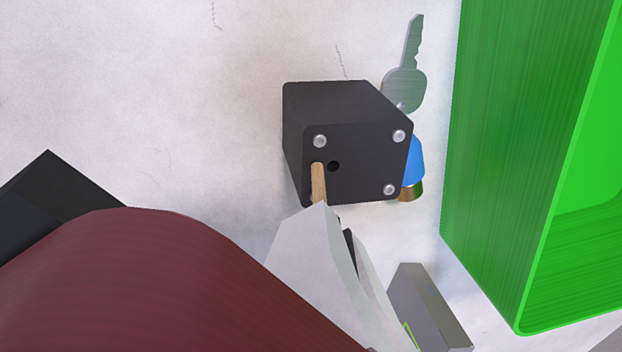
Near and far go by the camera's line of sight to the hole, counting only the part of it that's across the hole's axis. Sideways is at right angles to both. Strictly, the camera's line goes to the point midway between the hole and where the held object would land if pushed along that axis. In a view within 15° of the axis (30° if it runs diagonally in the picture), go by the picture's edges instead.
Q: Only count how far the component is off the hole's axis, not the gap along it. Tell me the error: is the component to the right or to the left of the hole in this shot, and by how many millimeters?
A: To the left, 5.1 millimeters
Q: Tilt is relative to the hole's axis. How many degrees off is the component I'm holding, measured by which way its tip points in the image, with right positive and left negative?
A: 12°
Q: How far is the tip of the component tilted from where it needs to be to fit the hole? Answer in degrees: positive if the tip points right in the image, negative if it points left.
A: +12°
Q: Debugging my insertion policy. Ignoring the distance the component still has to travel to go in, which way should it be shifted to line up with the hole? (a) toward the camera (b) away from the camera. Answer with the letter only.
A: b
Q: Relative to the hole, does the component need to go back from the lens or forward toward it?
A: Back from the lens, 3.1 mm.
